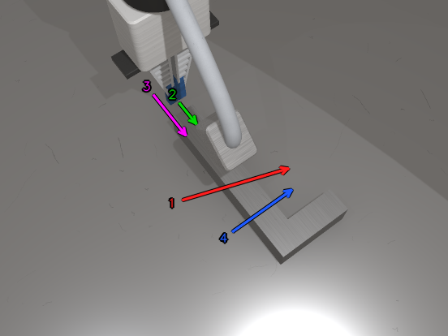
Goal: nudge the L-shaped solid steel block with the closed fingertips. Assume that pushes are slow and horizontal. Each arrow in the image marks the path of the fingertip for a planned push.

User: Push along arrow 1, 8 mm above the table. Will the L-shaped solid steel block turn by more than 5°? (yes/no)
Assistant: yes
